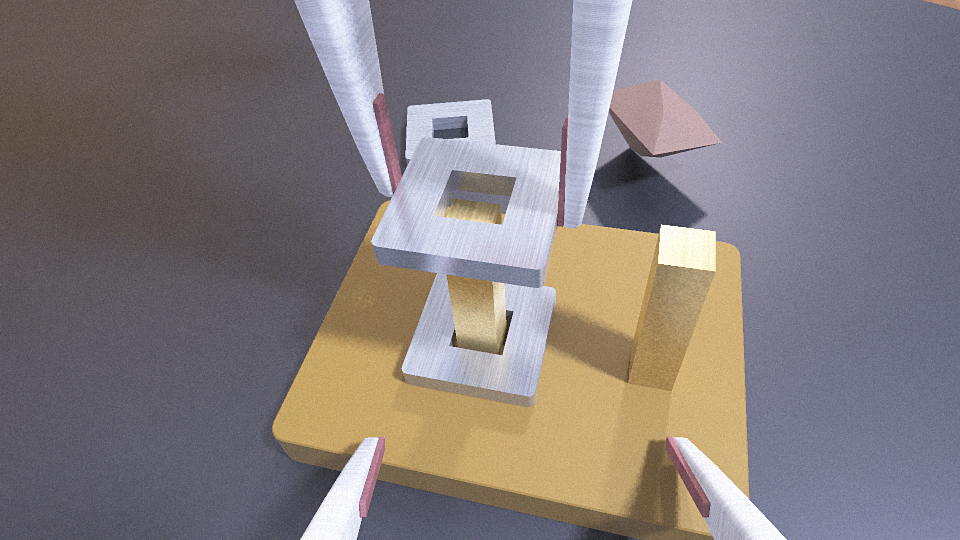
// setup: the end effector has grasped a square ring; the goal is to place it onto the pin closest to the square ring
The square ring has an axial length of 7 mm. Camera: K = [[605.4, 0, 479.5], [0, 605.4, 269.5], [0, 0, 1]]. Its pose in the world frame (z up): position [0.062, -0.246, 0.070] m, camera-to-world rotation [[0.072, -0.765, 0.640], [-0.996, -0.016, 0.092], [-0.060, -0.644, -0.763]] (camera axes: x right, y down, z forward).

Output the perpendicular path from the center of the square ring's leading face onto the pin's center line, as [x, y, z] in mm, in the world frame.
[-0.9, 1.8, 0.0]
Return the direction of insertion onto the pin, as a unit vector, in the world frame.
[0.00, 0.00, -1.00]
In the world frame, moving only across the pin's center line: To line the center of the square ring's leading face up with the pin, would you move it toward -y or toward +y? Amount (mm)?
+y, 2 mm
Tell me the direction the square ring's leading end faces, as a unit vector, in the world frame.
[0.00, 0.00, -1.00]
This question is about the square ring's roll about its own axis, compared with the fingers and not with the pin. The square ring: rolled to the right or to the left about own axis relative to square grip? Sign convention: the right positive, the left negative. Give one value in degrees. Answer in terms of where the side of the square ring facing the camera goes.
3.2
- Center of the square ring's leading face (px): [477, 215]
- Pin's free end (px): [470, 218]
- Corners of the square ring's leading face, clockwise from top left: [424, 156], [570, 172], [543, 290], [374, 264]
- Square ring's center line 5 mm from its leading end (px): [476, 202]
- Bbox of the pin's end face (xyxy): [439, 198, 500, 240]
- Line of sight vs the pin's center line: 45.2°
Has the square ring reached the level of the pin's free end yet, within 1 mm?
Yes
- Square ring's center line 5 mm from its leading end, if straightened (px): [476, 202]
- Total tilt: 0.1°
